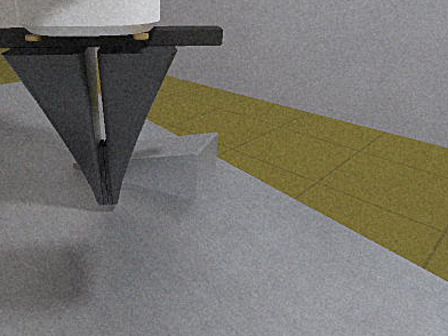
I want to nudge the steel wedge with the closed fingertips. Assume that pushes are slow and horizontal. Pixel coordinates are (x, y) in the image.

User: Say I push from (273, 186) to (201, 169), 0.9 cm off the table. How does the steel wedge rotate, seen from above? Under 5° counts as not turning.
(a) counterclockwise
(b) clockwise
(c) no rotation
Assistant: c

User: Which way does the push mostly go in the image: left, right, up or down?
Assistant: left
